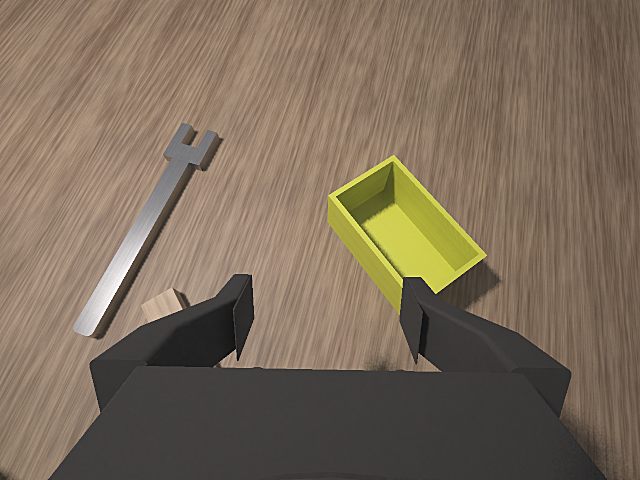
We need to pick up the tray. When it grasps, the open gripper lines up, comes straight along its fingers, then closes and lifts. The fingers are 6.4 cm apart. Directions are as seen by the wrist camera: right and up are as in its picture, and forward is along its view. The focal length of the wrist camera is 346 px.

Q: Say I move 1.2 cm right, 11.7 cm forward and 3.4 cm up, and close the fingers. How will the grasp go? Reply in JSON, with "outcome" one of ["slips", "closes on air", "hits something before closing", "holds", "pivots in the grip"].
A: {"outcome": "holds"}

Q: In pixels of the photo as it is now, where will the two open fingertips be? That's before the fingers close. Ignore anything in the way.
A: [298, 227] and [381, 228]

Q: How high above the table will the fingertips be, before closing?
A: 3.5 cm

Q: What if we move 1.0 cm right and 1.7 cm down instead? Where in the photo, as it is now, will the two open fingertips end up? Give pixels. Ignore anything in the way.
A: [276, 334] and [424, 337]

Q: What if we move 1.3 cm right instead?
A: [283, 296] and [431, 299]
